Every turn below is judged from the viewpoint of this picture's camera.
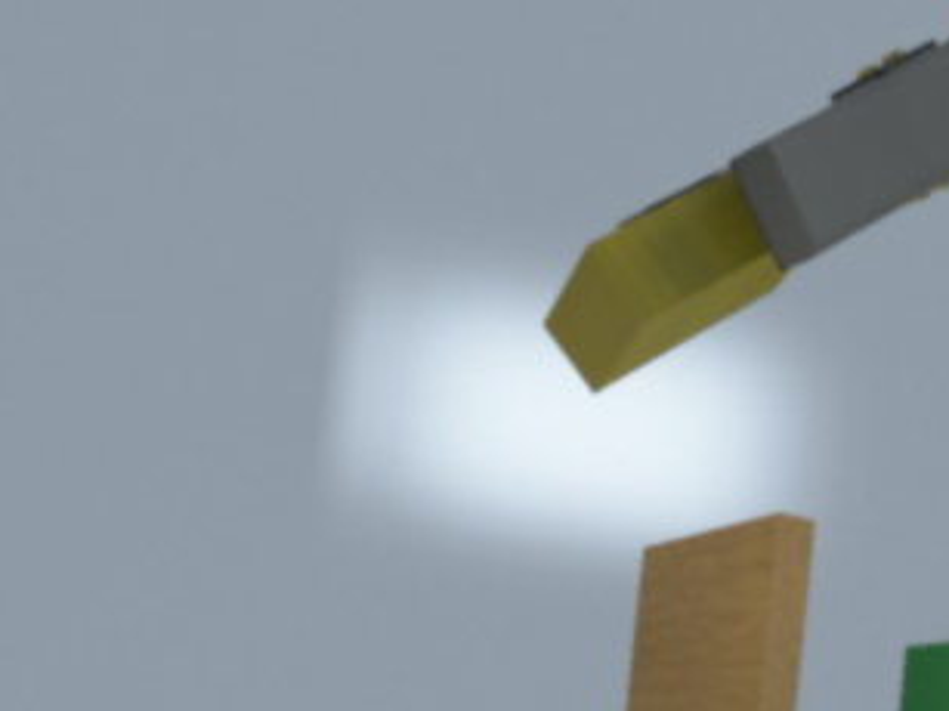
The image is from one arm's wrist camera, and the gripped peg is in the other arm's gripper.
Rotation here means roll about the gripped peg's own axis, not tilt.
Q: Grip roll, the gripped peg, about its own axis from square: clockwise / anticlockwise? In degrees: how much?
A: 17 degrees anticlockwise

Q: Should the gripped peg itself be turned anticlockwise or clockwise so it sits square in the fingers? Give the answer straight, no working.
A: Clockwise
